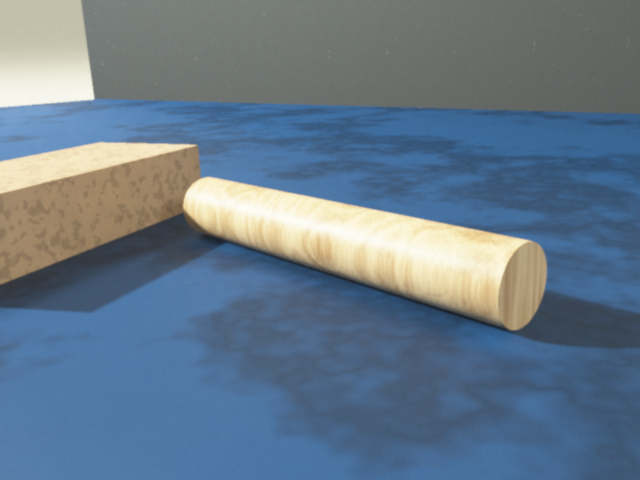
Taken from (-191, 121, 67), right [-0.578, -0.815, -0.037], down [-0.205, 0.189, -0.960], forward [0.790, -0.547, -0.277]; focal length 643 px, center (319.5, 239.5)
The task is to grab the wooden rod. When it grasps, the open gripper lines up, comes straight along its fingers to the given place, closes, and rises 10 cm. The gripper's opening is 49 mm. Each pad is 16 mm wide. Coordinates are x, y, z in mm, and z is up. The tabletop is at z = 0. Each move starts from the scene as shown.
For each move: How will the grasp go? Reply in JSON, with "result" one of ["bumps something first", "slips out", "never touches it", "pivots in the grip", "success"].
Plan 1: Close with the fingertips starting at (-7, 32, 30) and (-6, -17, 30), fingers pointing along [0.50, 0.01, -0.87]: {"result": "never touches it"}
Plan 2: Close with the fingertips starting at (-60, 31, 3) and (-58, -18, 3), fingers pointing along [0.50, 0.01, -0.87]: {"result": "bumps something first"}
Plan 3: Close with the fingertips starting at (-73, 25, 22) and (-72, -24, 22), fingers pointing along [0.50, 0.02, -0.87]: {"result": "slips out"}
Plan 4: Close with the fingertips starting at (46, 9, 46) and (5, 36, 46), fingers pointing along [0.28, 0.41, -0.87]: {"result": "never touches it"}
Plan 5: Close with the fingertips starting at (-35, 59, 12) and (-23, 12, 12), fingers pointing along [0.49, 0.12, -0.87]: {"result": "bumps something first"}
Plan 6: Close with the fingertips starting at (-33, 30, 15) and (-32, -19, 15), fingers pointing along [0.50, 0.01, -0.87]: {"result": "success"}
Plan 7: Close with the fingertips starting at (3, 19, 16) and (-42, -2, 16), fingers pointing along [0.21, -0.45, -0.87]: {"result": "bumps something first"}
